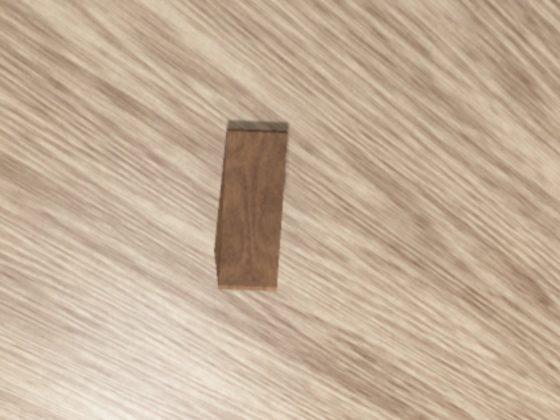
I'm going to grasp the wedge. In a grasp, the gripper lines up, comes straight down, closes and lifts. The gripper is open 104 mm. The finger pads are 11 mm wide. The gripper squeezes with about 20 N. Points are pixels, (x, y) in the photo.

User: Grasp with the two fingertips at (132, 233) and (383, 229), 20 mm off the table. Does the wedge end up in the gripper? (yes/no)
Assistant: yes
